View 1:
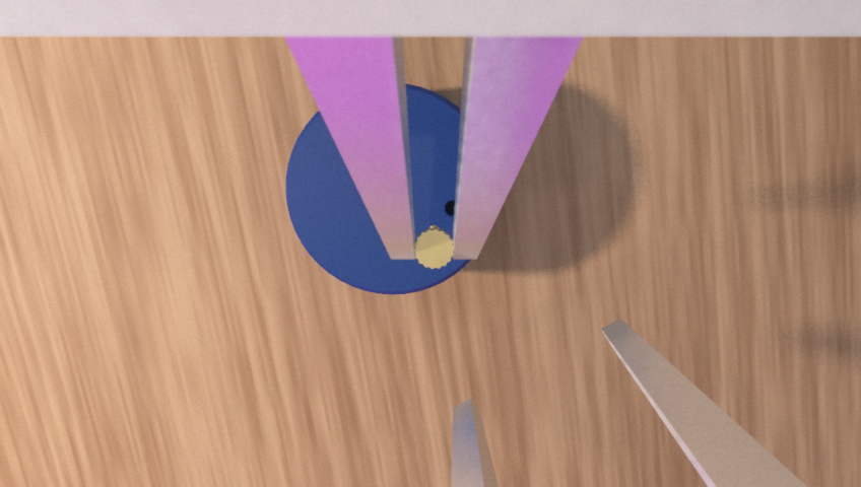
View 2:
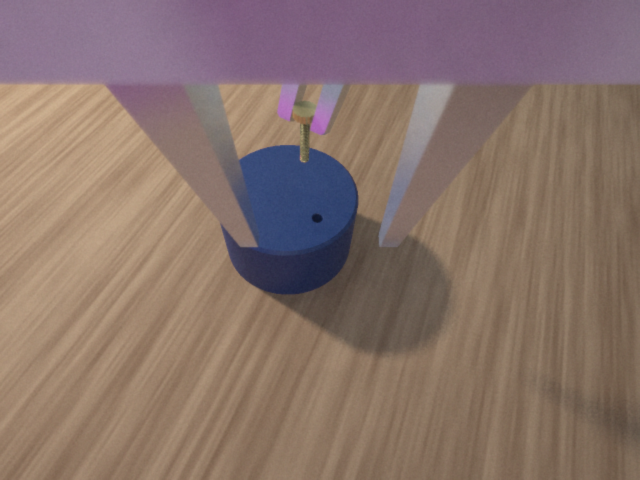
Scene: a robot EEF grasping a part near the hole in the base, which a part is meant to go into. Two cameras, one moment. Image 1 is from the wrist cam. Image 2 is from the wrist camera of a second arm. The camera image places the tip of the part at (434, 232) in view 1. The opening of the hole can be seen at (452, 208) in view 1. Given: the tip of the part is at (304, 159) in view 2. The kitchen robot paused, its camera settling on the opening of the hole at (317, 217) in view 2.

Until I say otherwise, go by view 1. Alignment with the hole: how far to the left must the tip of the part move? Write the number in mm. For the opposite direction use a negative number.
-6.7
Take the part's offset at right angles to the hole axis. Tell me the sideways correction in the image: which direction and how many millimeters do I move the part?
Right, 6.7 mm
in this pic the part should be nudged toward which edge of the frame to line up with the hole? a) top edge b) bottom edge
a
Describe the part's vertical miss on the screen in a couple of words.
Too far down
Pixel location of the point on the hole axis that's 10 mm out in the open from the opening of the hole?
(453, 211)
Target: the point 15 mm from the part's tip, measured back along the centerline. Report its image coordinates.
(434, 241)
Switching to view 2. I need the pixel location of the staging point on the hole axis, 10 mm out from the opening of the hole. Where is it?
(318, 205)
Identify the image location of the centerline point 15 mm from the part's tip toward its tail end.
(304, 132)
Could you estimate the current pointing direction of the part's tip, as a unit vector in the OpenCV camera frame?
[-0.04, 0.56, 0.83]
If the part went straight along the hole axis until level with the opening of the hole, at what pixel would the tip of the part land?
(303, 215)
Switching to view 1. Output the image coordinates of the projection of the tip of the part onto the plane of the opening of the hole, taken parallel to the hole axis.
(433, 214)
